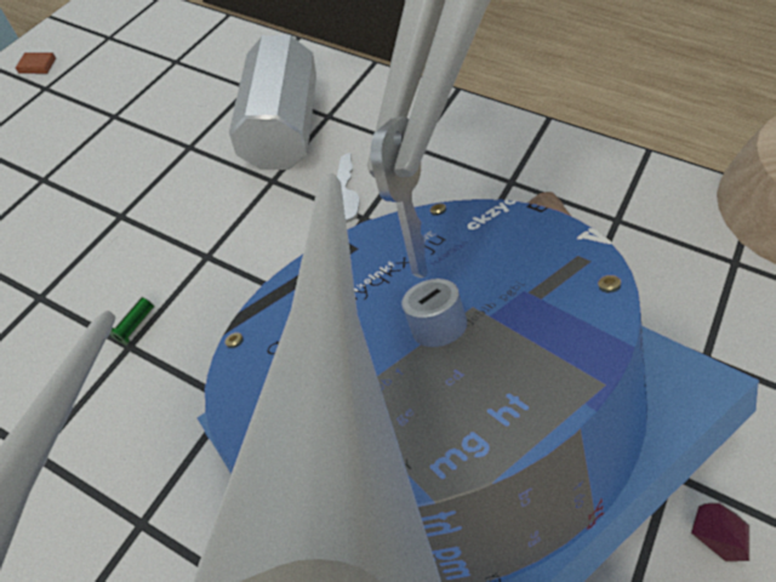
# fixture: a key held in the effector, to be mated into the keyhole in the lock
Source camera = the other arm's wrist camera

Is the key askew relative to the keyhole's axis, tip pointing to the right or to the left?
left
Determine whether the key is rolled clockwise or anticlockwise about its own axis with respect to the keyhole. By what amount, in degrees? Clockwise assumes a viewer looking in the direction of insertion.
anticlockwise, 29°
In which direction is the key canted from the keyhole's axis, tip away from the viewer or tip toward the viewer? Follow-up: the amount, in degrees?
toward, 3°
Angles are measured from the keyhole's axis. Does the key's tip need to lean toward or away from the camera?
It needs to lean away from the camera.
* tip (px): (422, 275)
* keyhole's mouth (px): (429, 296)
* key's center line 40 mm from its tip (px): (395, 150)
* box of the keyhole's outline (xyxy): [417, 288, 441, 305]
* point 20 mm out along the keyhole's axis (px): (412, 244)
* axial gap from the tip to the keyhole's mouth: 8.3 mm
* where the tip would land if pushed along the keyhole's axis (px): (429, 296)
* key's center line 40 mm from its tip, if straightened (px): (384, 156)
